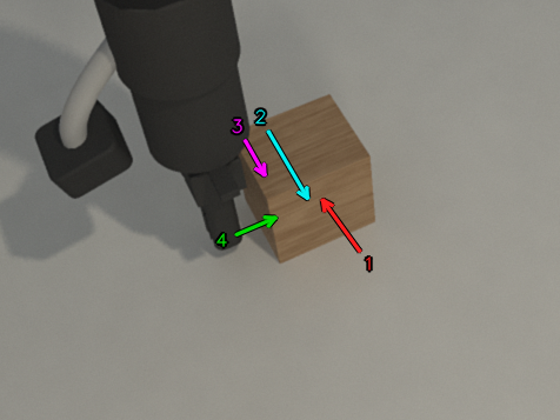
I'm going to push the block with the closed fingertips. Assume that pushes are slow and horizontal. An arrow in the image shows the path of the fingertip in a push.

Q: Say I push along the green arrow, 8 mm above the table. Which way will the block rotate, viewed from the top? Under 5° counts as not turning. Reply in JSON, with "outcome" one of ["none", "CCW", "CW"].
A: {"outcome": "none"}

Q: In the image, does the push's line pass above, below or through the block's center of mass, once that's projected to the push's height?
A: Through it

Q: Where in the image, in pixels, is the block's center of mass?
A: (305, 178)

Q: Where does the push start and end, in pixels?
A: From (236, 234) to (275, 217)
